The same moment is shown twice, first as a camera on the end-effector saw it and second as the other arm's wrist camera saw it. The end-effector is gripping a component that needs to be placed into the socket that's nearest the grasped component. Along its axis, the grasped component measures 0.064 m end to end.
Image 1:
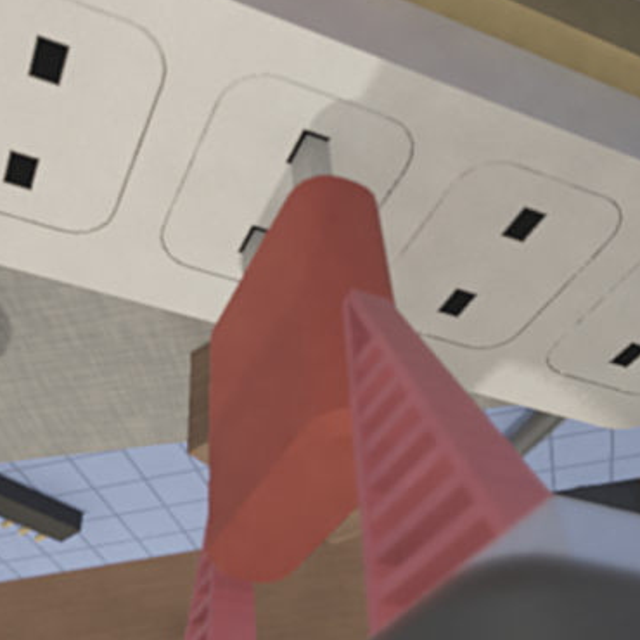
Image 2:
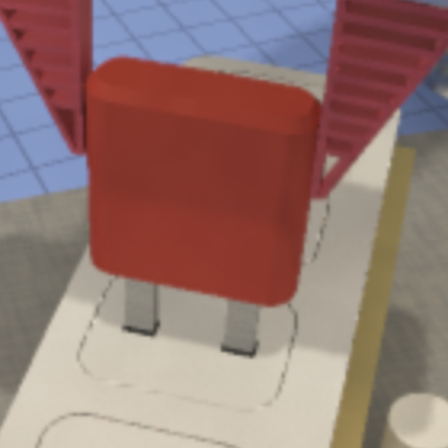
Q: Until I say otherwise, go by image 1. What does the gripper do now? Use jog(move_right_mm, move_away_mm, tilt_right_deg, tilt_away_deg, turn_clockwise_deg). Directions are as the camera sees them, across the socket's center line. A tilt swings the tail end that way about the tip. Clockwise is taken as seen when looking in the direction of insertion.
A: jog(-0.3, -0.1, 0, 0, 0)
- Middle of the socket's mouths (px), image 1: x=281, y=198
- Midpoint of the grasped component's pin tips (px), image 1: x=282, y=199
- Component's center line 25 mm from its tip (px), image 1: x=289, y=300
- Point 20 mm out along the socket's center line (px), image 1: x=285, y=277
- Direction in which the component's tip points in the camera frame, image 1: [-0.01, -0.77, 0.64]
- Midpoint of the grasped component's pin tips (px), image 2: x=190, y=334
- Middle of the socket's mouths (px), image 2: x=190, y=336
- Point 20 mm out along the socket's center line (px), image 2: x=193, y=268
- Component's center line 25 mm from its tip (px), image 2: x=195, y=248
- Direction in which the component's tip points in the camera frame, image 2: [-0.08, 0.65, 0.75]
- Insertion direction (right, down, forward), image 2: [-0.08, 0.65, 0.75]
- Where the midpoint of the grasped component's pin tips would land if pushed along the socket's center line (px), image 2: x=190, y=335
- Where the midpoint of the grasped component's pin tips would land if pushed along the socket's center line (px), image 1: x=282, y=198
